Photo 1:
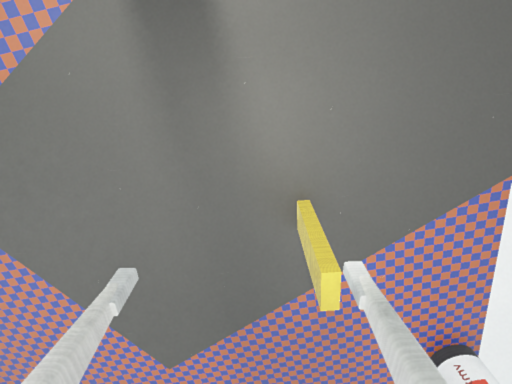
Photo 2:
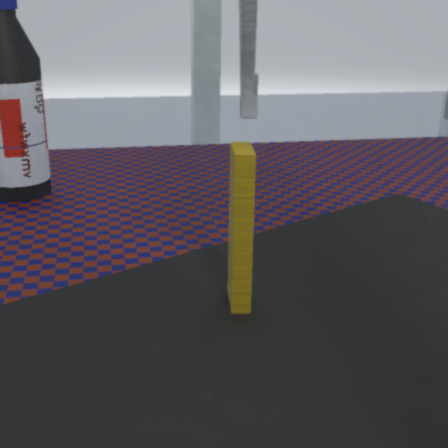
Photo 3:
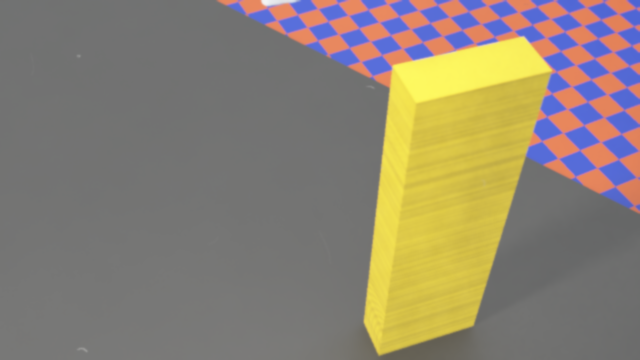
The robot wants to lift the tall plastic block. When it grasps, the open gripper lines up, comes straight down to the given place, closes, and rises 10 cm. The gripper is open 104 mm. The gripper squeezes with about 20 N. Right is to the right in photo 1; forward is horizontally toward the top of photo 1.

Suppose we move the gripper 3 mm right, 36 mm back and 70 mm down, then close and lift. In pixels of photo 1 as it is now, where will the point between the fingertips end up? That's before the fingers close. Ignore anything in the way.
(249, 247)

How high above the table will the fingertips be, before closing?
67 mm

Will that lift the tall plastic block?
No
